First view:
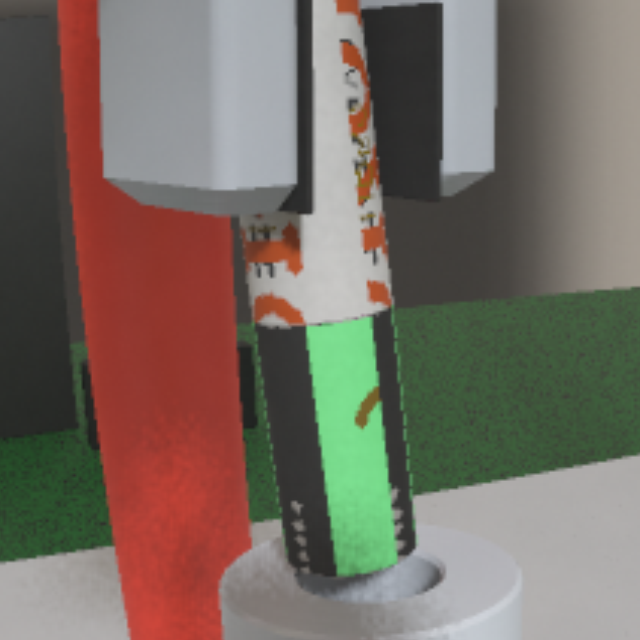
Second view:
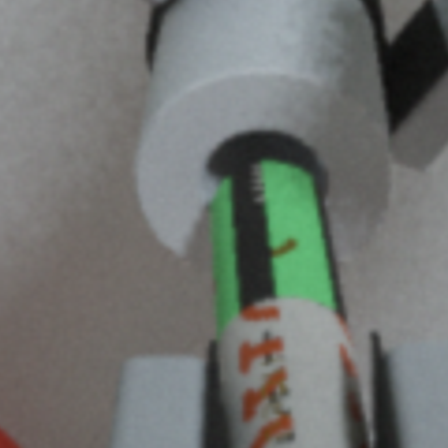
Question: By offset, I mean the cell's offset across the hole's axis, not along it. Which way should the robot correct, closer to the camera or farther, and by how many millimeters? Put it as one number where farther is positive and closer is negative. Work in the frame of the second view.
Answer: -2 mm
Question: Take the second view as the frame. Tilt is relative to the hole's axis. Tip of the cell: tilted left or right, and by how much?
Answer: Left by 4°
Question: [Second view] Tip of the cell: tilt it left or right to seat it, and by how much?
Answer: Right by 4°
